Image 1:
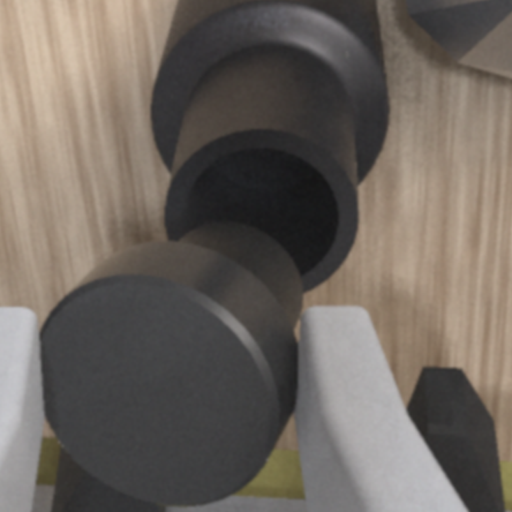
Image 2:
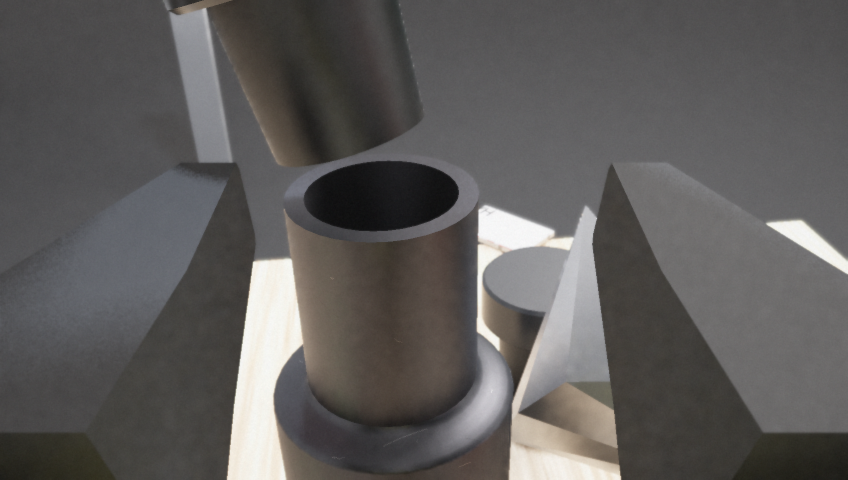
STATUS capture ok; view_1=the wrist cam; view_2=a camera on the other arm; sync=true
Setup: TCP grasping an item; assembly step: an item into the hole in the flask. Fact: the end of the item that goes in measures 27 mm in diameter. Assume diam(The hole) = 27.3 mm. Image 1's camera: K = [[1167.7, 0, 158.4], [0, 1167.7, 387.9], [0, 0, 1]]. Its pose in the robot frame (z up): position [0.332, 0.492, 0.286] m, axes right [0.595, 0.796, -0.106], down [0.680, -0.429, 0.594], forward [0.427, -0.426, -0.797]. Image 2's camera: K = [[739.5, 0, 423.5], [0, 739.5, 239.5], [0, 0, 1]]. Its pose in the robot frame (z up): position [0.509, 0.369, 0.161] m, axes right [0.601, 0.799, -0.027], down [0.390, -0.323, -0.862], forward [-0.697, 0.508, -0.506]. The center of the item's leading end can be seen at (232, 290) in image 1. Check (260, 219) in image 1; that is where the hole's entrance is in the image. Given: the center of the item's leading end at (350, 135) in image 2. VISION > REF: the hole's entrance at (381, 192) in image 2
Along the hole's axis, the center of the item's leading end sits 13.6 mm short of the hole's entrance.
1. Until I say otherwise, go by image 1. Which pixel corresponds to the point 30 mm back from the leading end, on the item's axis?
(171, 370)

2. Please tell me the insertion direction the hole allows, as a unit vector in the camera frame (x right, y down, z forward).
[0.11, -0.59, 0.80]

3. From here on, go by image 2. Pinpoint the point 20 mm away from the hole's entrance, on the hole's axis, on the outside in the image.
(374, 82)

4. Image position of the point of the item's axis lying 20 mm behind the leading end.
(307, 9)

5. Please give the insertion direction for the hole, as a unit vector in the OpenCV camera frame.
[0.03, 0.86, 0.51]

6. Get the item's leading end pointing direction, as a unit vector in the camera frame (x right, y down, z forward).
[0.28, 0.88, 0.39]

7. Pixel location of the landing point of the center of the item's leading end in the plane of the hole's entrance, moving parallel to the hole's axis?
(356, 210)

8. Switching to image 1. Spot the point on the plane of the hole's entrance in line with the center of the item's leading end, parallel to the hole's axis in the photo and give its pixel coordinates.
(236, 250)

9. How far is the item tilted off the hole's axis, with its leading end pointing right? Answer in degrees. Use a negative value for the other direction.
15

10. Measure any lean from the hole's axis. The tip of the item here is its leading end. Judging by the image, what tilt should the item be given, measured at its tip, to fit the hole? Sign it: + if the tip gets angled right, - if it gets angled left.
-15°

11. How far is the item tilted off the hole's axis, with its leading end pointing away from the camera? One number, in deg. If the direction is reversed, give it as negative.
6

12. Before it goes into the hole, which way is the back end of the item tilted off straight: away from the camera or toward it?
The back end is tilted 6° toward the camera.

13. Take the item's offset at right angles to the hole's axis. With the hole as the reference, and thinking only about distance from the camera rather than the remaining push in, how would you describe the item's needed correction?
Closer to the camera

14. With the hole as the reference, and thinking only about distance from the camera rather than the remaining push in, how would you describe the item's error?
Further from the camera than the target

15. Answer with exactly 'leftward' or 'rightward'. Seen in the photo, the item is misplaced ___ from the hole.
leftward

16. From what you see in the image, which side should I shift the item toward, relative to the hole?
The right

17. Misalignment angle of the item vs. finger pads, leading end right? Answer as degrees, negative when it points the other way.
20
